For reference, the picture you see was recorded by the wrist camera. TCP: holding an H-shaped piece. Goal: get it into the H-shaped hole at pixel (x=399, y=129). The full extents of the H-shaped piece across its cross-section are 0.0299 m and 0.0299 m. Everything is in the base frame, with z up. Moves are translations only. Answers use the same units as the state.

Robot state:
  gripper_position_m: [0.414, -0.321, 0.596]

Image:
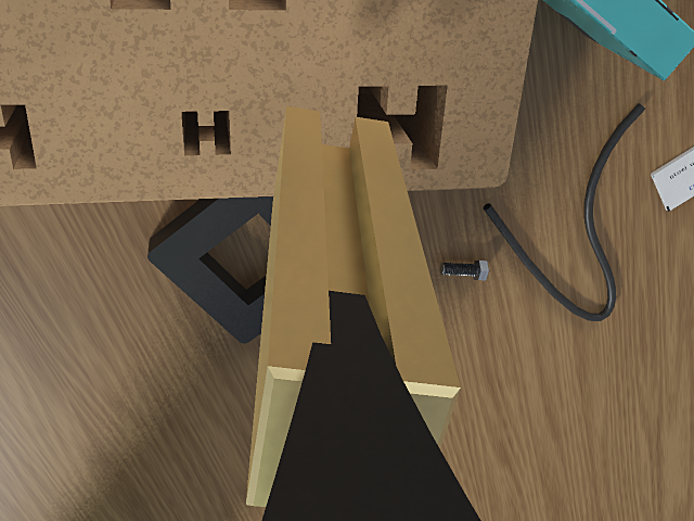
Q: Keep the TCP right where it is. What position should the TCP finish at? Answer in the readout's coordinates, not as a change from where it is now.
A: [0.414, -0.321, 0.596]

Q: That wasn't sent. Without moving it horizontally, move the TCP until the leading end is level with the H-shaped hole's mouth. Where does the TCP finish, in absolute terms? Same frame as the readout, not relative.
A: [0.414, -0.321, 0.568]
